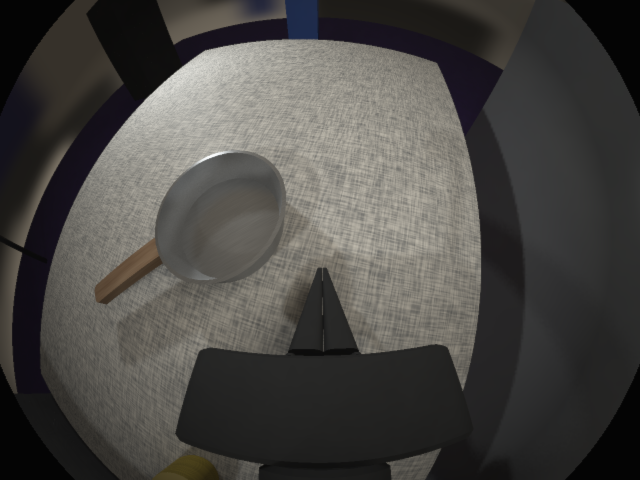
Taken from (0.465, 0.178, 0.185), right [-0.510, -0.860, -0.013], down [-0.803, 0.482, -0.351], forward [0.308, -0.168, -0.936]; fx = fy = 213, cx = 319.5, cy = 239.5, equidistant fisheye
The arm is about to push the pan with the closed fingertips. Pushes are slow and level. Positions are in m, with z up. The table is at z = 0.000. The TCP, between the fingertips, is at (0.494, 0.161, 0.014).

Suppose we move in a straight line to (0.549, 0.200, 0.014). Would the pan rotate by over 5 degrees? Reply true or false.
false

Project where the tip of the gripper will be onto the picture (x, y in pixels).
(252, 243)

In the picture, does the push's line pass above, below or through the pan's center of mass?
Through it

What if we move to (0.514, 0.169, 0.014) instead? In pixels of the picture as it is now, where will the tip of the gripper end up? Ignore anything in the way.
(302, 258)
